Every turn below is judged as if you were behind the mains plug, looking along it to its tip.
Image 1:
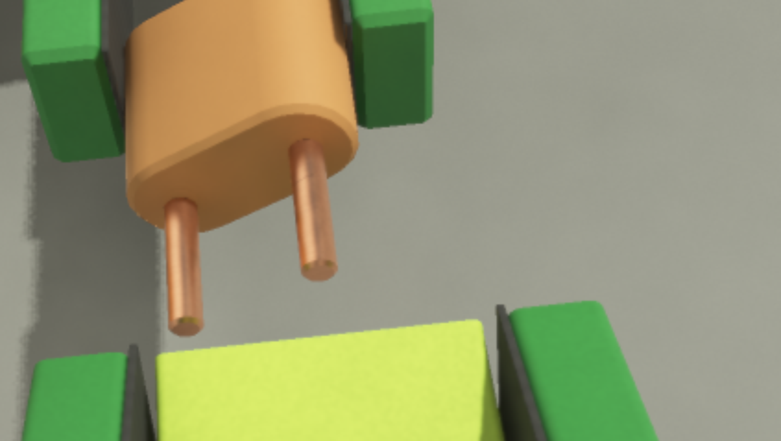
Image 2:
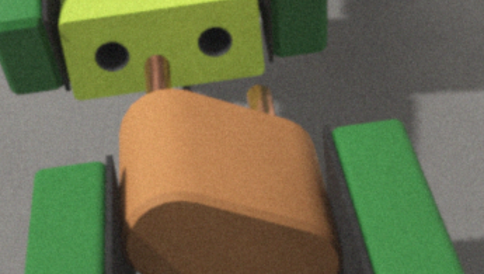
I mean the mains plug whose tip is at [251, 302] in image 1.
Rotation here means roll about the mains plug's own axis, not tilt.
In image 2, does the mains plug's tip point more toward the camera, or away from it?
away

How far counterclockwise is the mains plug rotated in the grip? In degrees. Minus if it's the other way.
-28
